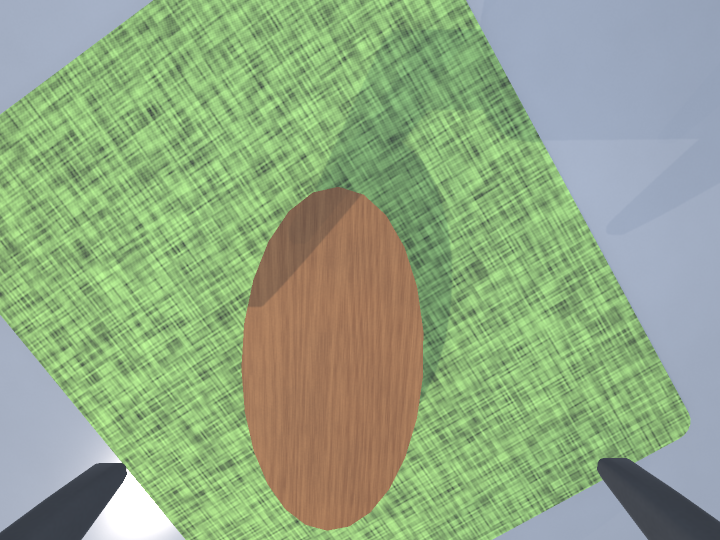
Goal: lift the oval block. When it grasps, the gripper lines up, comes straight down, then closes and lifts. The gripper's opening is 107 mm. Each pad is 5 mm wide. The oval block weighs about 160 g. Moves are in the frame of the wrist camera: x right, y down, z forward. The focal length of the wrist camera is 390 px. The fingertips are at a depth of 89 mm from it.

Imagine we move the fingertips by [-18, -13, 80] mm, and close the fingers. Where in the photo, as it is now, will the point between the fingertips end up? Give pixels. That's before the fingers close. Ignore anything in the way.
[319, 343]

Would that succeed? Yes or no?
Yes
